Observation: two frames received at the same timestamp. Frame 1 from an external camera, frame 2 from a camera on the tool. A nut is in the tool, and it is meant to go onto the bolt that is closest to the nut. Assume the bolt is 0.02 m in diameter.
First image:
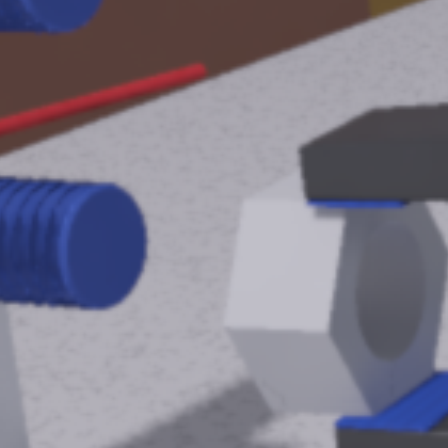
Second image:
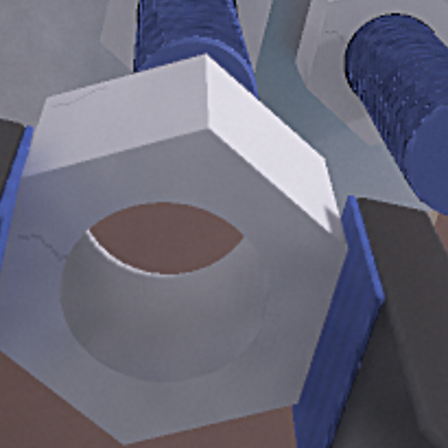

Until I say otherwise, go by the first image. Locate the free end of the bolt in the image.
(108, 247)

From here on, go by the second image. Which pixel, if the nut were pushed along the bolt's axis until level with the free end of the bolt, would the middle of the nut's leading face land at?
(167, 97)

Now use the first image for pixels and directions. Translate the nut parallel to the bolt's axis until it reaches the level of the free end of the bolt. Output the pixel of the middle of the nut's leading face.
(113, 272)

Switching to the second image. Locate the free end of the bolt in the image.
(194, 100)

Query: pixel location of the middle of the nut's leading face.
(167, 197)

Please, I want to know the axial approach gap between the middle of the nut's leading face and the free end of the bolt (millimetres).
33.0 mm

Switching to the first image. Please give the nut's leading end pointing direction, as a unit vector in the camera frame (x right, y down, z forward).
[-0.94, -0.02, 0.34]

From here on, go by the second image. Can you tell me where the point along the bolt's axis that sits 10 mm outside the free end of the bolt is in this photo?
(196, 125)

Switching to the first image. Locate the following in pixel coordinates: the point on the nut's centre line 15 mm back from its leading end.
(379, 290)

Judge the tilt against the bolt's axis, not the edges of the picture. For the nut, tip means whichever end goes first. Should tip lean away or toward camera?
away

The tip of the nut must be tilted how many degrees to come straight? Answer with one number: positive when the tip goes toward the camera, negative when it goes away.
-6°

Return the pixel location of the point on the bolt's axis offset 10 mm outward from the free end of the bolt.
(160, 251)

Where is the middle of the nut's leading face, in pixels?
(289, 286)

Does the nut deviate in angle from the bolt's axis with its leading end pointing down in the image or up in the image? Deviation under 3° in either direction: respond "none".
none

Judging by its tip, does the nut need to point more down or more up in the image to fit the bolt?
up

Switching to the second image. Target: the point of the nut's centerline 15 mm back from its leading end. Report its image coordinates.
(164, 281)

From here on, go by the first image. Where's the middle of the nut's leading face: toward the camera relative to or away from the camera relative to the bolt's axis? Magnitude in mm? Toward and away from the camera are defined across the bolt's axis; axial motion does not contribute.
away, 1.8 mm

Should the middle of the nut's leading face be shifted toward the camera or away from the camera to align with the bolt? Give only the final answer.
toward
